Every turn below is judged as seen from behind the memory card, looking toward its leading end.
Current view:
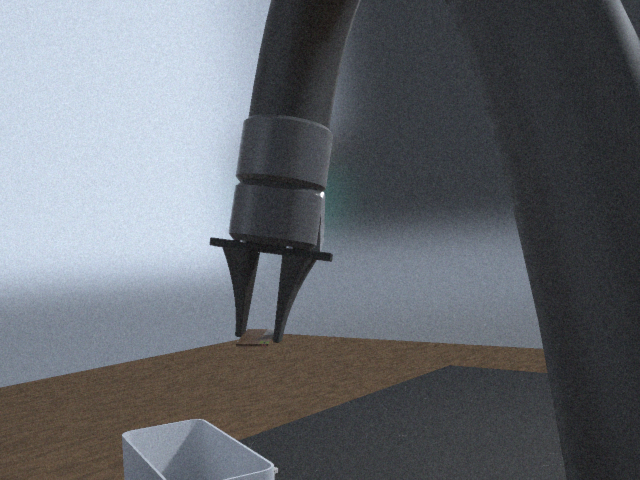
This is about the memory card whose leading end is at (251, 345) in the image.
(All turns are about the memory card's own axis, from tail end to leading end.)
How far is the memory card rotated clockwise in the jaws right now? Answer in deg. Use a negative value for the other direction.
+8.4
